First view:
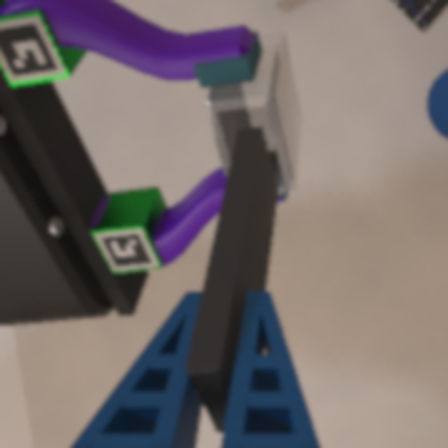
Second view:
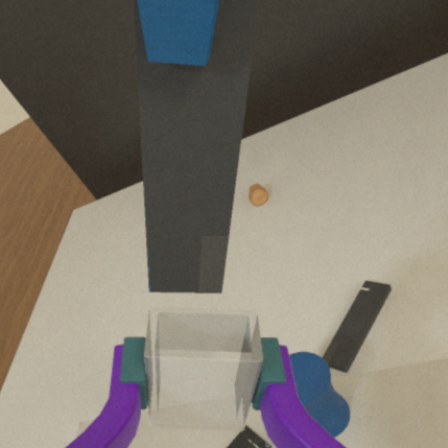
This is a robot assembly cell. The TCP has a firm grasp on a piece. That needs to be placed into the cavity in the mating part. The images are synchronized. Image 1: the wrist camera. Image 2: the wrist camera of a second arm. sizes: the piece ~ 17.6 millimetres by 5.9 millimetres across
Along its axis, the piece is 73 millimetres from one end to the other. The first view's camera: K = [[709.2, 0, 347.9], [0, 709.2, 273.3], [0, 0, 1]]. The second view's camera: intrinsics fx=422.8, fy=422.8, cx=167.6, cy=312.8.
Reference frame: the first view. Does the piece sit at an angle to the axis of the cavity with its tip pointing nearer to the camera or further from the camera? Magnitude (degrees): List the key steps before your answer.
If it were straight, the piece would be seen about 34° from end-on
It's seen about 34° from end-on
Its tail end leans 34 - 34 = 0°
Final answer: 0 deg
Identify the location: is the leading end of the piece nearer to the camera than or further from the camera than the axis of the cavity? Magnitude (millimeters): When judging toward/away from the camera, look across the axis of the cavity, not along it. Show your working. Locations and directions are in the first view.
The first view: tip at (259, 157), cavity at (252, 150)
The second view: tip at (185, 286), cavity at (203, 331)
Let g be the gap along the axis, d the offset away from the first view's camera, and s the offset to the right in the first view
s ≈ 2.1 mm
In the first view it looks 1.3 mm out along the axis: 0.56 g + 0.83 d - 0.01 s = 1.3
In the second view it looks 10.5 mm out along the axis: 0.65 g - 0.22 d + 0.73 s = 10.5
Solving: g = 11.7 mm, d = -6.3 mm
Final answer: 6.3 mm nearer
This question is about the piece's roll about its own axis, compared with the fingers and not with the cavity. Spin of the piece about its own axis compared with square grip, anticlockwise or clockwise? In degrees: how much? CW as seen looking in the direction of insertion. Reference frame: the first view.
9 deg anticlockwise
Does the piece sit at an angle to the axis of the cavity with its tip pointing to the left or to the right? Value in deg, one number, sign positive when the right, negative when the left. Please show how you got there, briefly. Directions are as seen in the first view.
Tip at (259, 157)
50 mm back along its center line: (234, 305)
If it were straight, that would be at (234, 305)
The difference has a component of 0.0 px to the right
At about 5.35 px/mm, that's 0.0 / 5.35 = 0.0 mm
Its tail end leans asin(0.0 / 50) = 0° that way
Final answer: 0
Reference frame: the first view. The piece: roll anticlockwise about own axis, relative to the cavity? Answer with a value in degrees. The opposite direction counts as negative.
2
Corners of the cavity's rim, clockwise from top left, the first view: (216, 111), (266, 105), (285, 186), (239, 190)
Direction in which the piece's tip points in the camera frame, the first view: [0.00, -0.68, 0.73]
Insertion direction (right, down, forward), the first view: [0.00, -0.68, 0.73]
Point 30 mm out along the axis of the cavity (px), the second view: (211, 238)
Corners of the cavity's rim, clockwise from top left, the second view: (158, 312), (248, 315), (252, 352), (154, 348)
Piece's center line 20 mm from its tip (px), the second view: (187, 218)
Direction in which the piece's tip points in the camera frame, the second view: [0.00, 0.68, 0.74]
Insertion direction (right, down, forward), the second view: [0.00, 0.68, 0.74]
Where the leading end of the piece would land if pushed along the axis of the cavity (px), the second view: (184, 318)
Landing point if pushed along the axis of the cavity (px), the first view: (263, 131)
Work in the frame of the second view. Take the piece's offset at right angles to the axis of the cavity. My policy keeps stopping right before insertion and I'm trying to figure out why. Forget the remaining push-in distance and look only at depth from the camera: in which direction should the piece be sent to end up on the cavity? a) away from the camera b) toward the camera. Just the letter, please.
b
